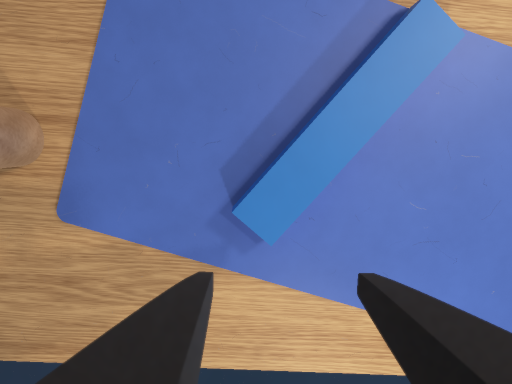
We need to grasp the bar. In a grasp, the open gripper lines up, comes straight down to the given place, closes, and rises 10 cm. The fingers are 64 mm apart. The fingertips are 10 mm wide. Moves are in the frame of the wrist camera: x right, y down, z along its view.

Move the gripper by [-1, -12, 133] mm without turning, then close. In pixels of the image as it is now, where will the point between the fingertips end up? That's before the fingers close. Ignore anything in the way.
[269, 224]

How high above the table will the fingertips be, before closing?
8 mm

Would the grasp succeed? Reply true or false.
false

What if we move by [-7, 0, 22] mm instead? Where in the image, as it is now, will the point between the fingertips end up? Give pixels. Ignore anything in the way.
[268, 270]

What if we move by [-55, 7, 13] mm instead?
[169, 289]

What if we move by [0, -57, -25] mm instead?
[292, 146]

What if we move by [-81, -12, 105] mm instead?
[168, 229]

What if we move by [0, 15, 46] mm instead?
[279, 286]

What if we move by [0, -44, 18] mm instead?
[281, 184]

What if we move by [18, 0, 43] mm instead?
[310, 261]

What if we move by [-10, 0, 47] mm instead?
[261, 260]
